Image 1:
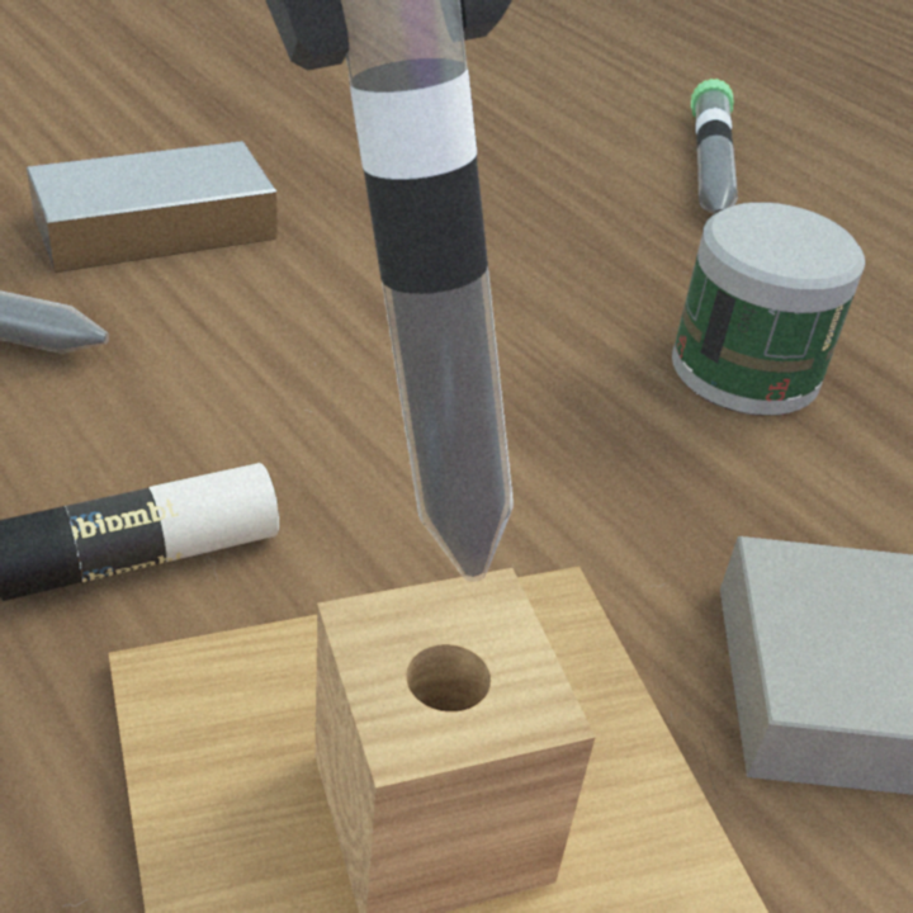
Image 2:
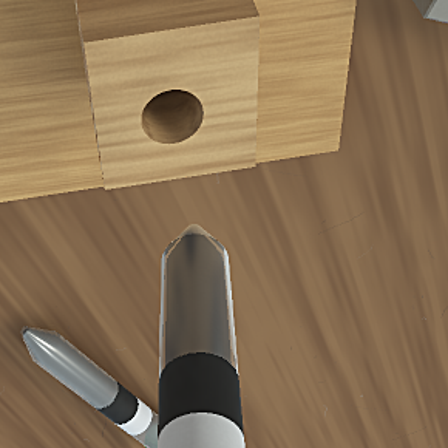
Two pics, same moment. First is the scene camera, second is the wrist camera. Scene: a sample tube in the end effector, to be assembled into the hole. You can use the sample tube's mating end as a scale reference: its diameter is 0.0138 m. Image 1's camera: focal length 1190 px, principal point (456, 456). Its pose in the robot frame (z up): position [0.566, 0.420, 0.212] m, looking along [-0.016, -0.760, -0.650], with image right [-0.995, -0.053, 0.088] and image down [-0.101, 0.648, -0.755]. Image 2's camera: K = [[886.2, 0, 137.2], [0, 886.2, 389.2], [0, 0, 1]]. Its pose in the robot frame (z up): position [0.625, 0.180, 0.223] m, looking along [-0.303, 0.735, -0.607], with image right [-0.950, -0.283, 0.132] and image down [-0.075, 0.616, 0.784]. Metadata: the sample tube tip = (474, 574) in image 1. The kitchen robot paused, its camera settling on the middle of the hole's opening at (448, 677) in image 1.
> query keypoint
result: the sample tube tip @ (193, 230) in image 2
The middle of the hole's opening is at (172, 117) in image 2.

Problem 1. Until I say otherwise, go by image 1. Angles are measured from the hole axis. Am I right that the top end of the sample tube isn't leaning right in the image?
Yes
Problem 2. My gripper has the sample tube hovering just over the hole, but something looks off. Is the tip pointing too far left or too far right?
Too far right.
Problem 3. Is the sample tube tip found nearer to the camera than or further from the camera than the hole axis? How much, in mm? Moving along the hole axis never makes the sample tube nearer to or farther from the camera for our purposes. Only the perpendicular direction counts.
nearer, 5.8 mm
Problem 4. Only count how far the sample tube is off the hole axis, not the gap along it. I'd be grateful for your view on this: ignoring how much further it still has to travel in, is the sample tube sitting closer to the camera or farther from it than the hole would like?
closer
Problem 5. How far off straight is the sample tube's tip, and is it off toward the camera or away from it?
7°, toward the camera
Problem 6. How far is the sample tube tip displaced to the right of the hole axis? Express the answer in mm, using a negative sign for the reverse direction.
1.9
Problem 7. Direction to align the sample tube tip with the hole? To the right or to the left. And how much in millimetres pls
left, 1.9 mm
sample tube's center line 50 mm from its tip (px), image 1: (433, 268)
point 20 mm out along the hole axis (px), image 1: (459, 598)
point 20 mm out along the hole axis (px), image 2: (186, 172)
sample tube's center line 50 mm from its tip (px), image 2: (198, 384)
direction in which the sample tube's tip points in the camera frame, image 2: [0.03, -0.66, 0.75]
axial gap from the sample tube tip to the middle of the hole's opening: 31.9 mm
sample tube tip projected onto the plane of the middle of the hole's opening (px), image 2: (170, 139)
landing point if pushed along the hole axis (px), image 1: (456, 706)
